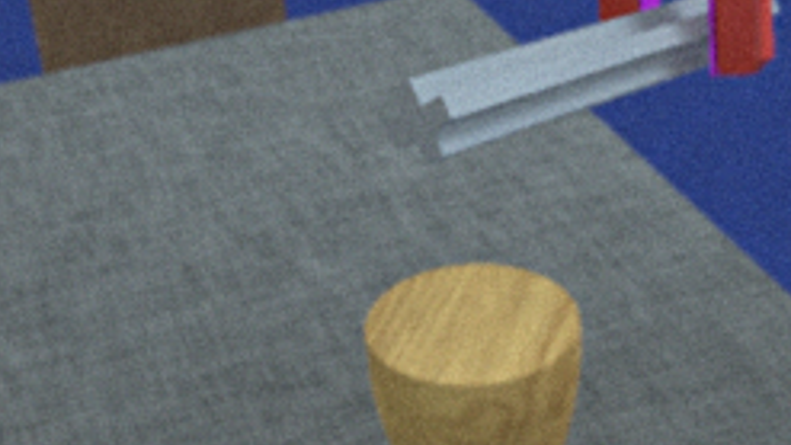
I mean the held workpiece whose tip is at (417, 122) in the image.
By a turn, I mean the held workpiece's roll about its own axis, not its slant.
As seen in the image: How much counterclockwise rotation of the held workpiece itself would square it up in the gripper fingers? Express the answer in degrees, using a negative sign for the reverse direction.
-23
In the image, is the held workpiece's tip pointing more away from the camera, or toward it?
toward
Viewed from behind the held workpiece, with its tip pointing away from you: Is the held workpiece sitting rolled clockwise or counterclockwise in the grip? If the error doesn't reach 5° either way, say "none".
clockwise
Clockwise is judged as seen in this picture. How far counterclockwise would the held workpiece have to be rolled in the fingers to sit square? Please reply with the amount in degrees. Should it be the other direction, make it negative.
-23
